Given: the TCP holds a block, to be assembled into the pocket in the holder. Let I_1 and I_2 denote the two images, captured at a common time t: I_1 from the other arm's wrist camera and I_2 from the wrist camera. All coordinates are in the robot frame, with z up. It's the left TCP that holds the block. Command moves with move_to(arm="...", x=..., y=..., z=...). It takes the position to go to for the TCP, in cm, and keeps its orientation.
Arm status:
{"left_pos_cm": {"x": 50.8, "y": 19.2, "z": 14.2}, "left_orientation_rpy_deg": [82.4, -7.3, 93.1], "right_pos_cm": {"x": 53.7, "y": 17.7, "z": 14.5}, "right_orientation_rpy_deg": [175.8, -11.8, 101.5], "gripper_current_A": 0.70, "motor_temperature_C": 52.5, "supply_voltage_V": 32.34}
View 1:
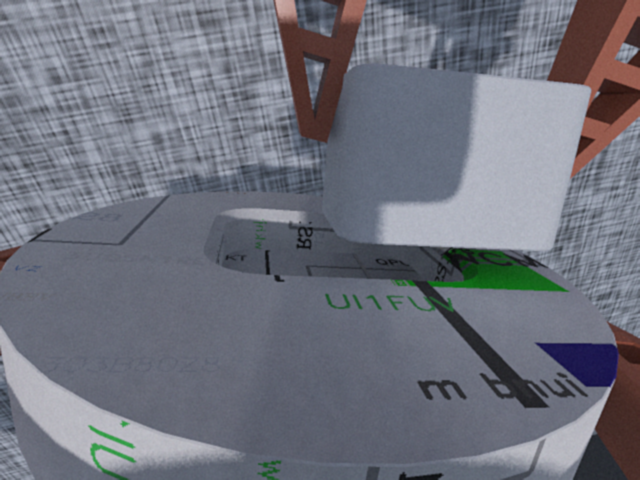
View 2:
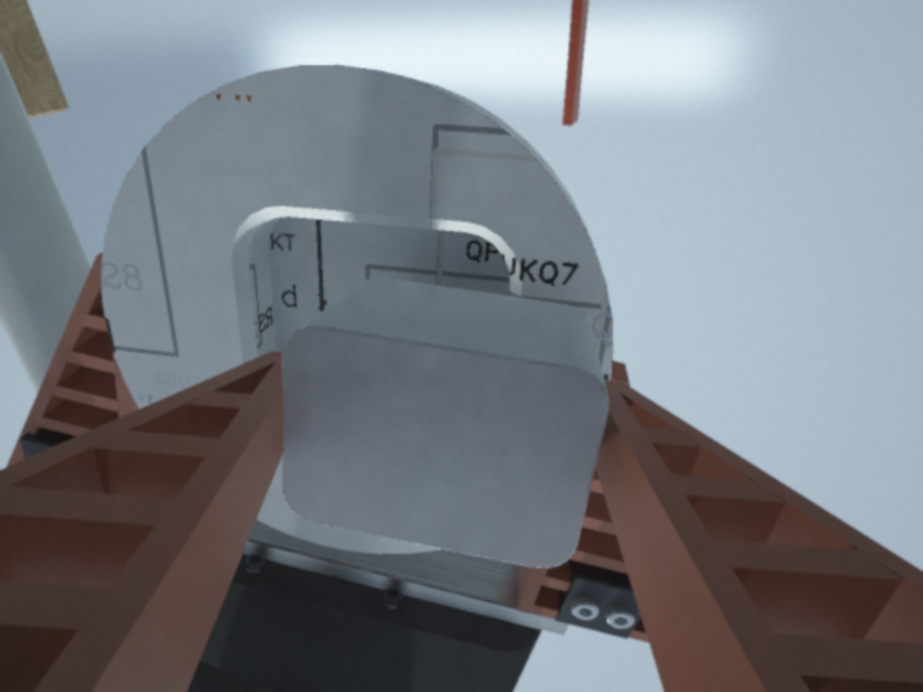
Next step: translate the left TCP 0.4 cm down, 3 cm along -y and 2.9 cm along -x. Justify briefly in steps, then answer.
Now at {"x": 50.8, "y": 19.2, "z": 14.2}
Move by {"x": -2.9, "y": -3.0, "z": -0.4}
x: 50.8 - 2.9 = 47.9
y: 19.2 - 3.0 = 16.2
z: 14.2 - 0.4 = 13.8
=> move_to(arm="left", x=47.9, y=16.2, z=13.8)

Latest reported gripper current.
0.70 A
